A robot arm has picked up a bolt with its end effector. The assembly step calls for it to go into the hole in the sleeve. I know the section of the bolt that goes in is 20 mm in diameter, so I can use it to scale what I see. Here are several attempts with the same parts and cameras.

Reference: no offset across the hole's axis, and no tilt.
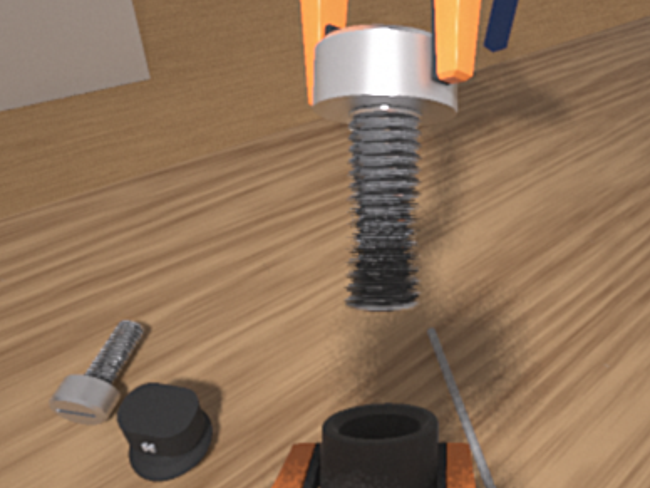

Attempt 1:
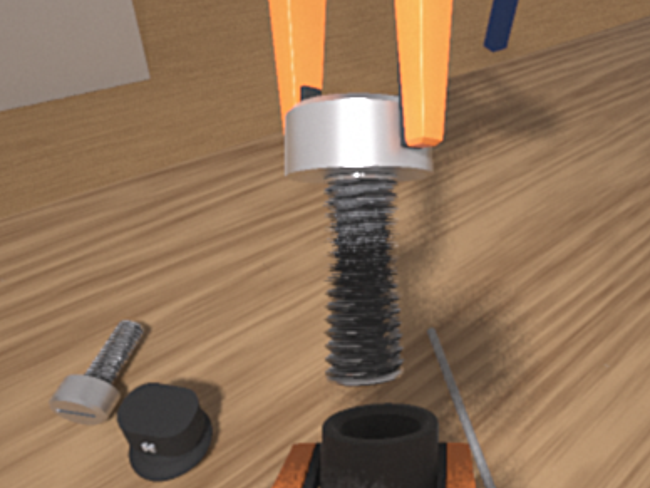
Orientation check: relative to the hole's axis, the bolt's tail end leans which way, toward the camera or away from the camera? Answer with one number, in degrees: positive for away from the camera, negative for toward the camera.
1
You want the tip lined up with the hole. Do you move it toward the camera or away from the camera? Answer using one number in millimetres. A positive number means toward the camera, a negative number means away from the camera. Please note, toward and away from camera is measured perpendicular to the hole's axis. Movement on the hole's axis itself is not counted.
-0.1
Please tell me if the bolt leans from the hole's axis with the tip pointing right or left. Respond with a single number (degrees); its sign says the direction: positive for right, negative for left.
2
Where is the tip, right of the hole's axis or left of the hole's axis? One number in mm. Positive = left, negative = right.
4.1
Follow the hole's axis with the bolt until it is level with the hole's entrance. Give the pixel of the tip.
(364, 421)

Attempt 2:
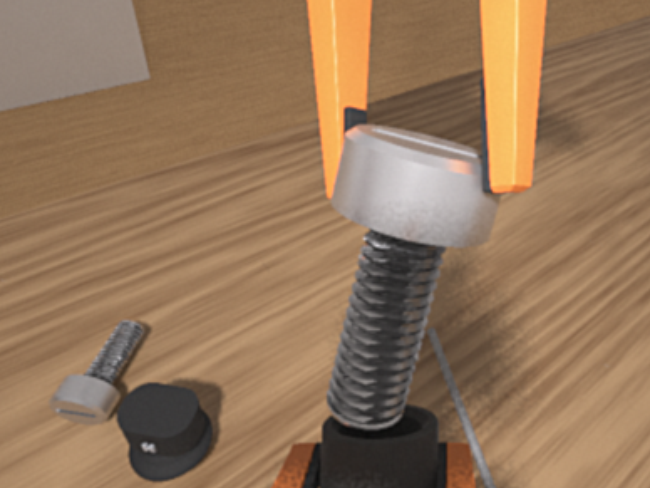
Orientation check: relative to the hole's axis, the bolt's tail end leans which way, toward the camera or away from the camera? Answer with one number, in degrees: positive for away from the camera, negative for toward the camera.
-18
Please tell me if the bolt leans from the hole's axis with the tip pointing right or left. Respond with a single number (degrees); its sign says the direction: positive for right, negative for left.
-12
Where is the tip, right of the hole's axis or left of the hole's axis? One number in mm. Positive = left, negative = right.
4.1
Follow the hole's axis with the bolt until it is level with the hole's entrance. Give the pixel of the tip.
(364, 420)
